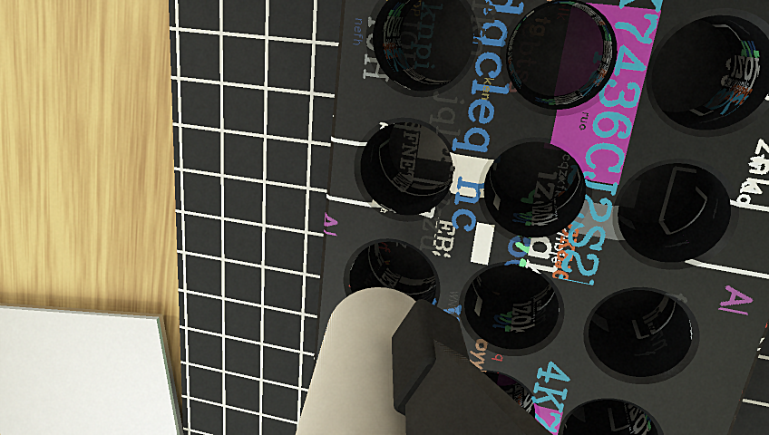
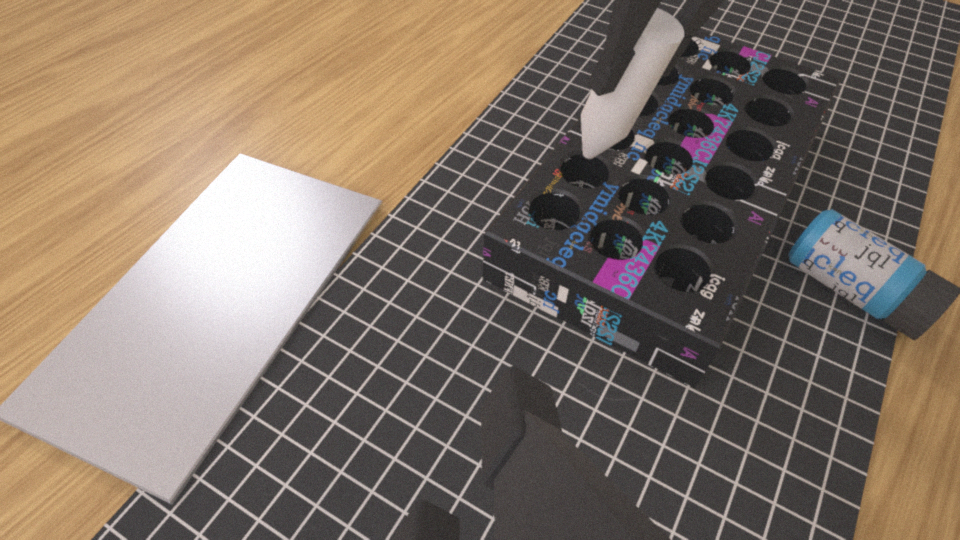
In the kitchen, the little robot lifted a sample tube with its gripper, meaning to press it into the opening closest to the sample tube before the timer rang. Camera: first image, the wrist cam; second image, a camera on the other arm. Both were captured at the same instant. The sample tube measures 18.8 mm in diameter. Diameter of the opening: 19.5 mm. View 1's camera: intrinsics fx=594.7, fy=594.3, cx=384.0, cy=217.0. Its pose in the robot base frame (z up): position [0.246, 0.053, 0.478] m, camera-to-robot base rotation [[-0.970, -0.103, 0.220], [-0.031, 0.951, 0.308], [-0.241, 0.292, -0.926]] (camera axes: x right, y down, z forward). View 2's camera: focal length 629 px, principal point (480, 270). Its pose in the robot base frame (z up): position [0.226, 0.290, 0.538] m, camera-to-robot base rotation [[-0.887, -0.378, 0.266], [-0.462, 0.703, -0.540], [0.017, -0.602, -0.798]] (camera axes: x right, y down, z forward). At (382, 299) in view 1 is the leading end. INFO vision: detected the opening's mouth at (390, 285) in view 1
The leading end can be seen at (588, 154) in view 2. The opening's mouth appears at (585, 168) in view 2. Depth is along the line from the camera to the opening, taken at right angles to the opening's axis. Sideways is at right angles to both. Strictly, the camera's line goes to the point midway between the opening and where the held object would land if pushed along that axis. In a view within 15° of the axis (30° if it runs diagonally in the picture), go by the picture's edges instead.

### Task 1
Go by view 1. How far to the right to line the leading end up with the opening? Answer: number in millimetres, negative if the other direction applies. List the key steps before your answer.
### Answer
Leading end at (382, 299), opening at (390, 285)
Gap along the axis ≈ 7.7 mm
Pushed straight in, it lands at (391, 284)
Its miss has a component of 0.1 px to the right
Scale that way ≈ 4.63 px/mm
Offset = 0.1 / 4.63 = 0.0 mm
Final answer: 0.0

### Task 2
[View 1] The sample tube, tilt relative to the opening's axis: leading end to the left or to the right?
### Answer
Left

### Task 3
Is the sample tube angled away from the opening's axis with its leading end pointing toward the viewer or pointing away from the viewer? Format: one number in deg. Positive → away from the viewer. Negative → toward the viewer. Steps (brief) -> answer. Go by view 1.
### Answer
Leading end at (382, 299)
30 mm back along its center line: (375, 374)
If it were straight, that would be at (336, 379)
The difference has a component of 21.6 px toward the viewer
At about 5.31 px/mm, that's 21.6 / 5.31 = 4.1 mm
Its rear end leans asin(4.1 / 30) = 8° that way, so its leading end points away from the viewer
Final answer: 8

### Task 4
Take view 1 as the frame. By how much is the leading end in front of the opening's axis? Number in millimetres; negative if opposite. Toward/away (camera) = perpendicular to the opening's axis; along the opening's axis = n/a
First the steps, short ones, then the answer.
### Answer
View 1: leading end at (382, 299), opening at (390, 285)
View 2: leading end at (588, 154), opening at (585, 168)
Let g be the gap along the axis, d the offset away from view 1's camera, and s the offset to the right in view 1
s ≈ 0.0 mm
In view 1 it looks 3.3 mm out along the axis: 0.46 g + 0.89 d = 3.3
In view 2 it looks 5.8 mm out along the axis: 0.73 g - 0.53 d - 0.43 s = 5.8
Solving: g = 7.7 mm, d = -0.3 mm
Final answer: 0.3
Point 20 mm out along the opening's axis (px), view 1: (365, 328)
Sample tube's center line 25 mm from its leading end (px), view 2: (613, 105)
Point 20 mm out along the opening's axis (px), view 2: (593, 129)
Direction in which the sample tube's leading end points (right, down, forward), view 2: [-0.22, 0.55, 0.81]
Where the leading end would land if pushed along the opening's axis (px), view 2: (585, 168)
